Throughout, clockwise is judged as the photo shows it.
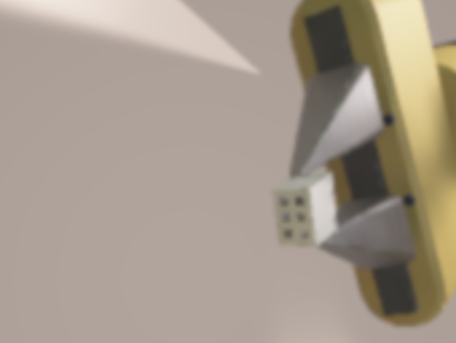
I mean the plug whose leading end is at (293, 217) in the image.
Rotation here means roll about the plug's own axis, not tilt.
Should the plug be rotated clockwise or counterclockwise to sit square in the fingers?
counterclockwise
